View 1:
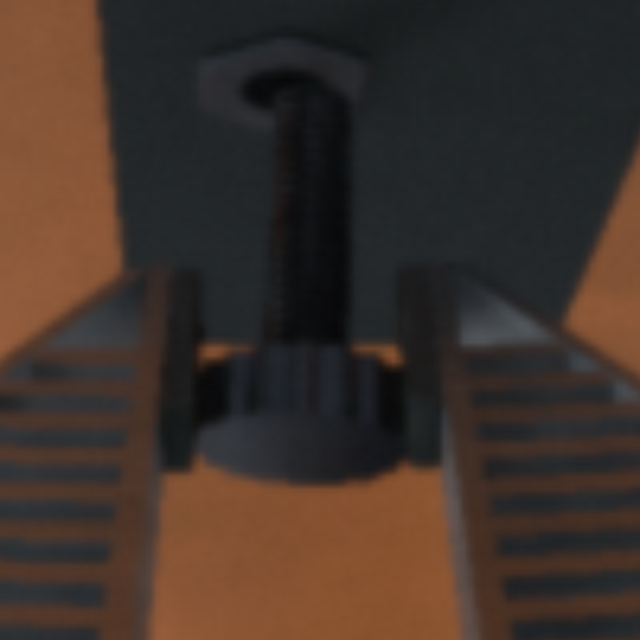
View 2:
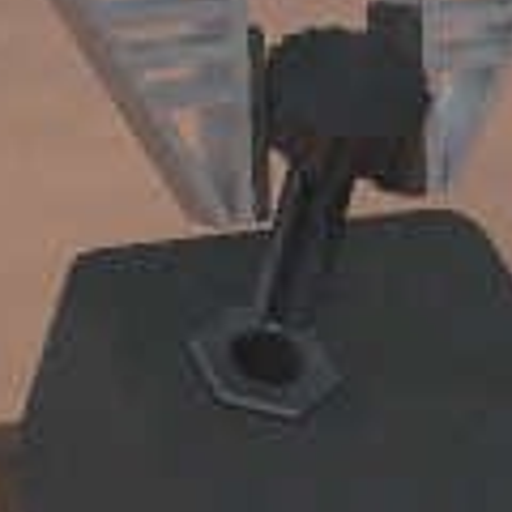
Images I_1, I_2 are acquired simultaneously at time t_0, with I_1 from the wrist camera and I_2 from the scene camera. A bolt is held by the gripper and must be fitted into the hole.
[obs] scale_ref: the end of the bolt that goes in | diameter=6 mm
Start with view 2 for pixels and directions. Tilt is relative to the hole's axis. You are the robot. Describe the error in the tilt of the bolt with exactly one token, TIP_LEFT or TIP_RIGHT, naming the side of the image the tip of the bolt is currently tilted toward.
TIP_RIGHT
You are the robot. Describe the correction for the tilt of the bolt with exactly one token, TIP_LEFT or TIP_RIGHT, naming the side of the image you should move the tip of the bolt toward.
TIP_LEFT
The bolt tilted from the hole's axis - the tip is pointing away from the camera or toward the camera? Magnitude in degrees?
1° away
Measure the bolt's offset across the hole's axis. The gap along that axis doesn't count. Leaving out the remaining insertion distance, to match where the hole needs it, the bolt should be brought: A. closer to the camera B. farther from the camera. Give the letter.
A
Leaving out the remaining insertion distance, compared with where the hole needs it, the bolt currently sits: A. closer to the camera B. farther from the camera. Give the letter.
B
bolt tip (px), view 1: (315, 103)
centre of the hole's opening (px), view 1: (285, 91)
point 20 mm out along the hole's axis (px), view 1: (288, 342)
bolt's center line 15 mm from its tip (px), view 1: (308, 292)
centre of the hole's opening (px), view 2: (267, 357)
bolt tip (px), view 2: (283, 311)
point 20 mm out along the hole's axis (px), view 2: (328, 188)
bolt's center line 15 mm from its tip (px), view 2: (319, 183)
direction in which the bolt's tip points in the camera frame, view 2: [-0.22, 0.76, 0.61]
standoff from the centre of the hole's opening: 2.6 mm
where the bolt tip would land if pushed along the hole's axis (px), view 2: (275, 332)
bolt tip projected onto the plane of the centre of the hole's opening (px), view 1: (315, 72)
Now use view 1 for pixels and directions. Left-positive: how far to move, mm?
2.2 mm
